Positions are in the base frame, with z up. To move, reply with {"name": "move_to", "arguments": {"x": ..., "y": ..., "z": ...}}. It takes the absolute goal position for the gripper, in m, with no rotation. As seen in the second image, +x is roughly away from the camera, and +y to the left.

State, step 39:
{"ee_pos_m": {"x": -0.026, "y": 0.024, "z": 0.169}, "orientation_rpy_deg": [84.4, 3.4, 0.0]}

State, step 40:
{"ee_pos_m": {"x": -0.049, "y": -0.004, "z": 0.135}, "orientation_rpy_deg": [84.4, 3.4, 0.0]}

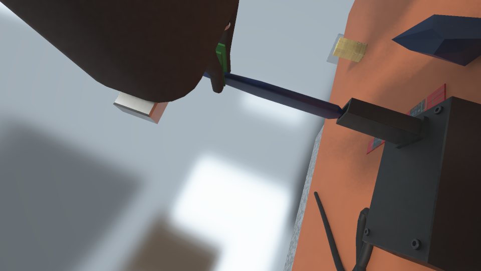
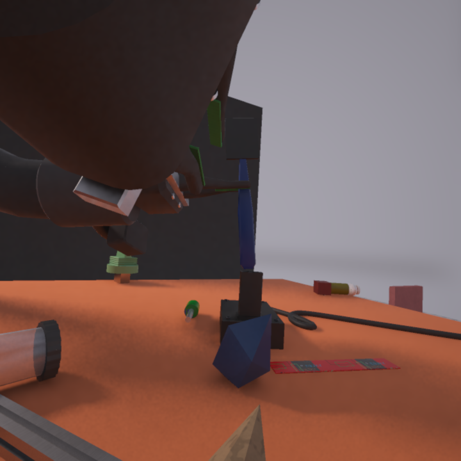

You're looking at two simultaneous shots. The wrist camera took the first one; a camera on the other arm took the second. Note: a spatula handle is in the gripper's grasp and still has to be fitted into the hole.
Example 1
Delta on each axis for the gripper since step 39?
{"x": -0.023, "y": -0.028, "z": -0.034}
